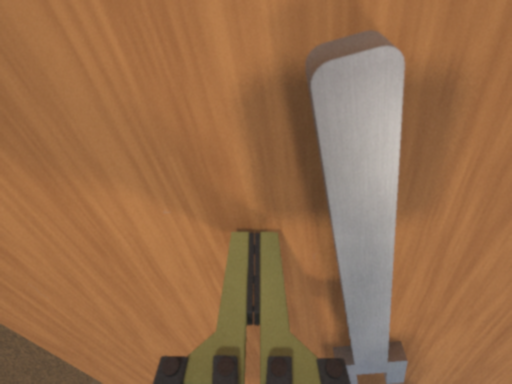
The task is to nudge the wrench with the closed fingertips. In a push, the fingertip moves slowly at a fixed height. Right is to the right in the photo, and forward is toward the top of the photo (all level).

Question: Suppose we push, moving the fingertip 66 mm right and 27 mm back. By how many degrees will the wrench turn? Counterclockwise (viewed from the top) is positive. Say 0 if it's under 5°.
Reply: -16

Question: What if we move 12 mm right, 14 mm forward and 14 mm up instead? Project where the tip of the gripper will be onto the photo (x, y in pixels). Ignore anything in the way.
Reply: (288, 248)

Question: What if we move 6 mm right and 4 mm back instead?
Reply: (268, 245)

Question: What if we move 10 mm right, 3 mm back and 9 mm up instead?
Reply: (279, 262)

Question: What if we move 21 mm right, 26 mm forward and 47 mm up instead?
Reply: (339, 329)
